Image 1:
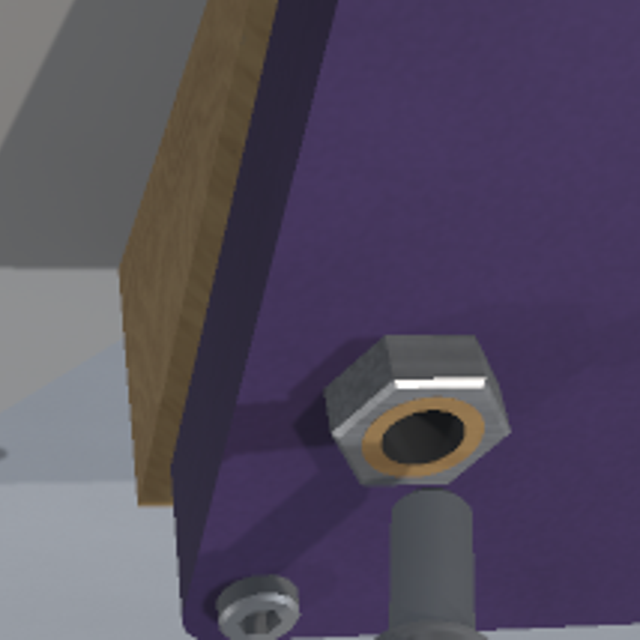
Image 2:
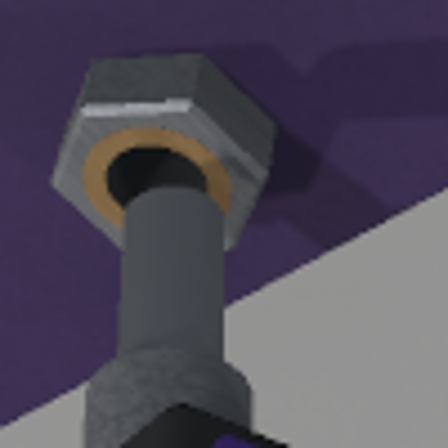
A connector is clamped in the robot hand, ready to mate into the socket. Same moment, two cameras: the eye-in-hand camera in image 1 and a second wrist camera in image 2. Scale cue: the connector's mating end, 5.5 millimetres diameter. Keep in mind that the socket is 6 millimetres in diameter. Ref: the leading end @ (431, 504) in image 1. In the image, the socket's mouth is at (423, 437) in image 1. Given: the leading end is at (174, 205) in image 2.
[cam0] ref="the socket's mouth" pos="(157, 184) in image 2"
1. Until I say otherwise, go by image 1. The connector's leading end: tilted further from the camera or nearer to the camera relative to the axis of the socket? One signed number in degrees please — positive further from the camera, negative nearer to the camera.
3
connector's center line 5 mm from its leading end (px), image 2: (172, 289)
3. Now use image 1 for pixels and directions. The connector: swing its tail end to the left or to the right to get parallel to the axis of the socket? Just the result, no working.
right
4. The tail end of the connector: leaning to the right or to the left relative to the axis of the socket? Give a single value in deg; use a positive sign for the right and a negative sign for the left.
-10
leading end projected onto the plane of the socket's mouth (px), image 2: (184, 158)
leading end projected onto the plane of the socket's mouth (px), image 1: (422, 461)
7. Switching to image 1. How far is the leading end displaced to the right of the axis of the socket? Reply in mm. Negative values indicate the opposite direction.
-0.4
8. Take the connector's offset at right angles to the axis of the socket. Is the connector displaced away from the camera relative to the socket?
Yes
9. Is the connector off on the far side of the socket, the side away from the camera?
Yes
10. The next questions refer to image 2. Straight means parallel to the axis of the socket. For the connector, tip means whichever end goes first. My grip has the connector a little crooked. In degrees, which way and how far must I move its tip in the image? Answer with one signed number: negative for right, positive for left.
-9°
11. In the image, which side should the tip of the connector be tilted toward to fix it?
Right
